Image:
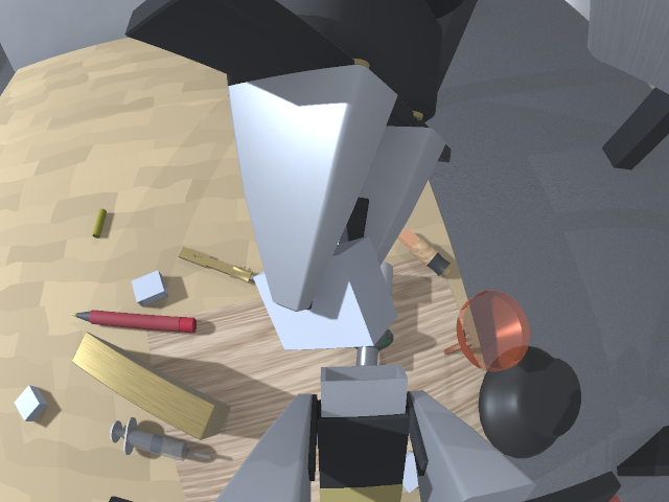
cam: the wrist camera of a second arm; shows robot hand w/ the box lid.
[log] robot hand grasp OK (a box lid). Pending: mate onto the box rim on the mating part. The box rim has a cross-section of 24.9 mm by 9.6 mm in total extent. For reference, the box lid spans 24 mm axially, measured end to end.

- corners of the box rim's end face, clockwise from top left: (320, 366), (401, 363), (408, 378), (320, 381)
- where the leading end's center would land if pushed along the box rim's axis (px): (339, 373)

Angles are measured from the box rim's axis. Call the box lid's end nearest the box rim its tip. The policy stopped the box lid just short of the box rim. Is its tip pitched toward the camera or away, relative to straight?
Its tip is pitched away from the camera.

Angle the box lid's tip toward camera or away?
toward

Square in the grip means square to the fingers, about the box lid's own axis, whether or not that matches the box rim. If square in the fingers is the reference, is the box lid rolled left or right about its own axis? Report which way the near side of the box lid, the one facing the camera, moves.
left
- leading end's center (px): (339, 335)
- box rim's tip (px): (363, 372)

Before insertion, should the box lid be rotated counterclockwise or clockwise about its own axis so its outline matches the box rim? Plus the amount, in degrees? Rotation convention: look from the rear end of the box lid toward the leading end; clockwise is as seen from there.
counterclockwise, 35°

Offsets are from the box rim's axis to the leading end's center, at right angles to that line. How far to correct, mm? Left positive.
-6.8 mm

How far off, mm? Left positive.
6.8 mm
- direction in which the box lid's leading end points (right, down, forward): [0.35, 0.93, 0.13]
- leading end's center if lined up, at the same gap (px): (363, 334)
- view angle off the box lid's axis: 69°
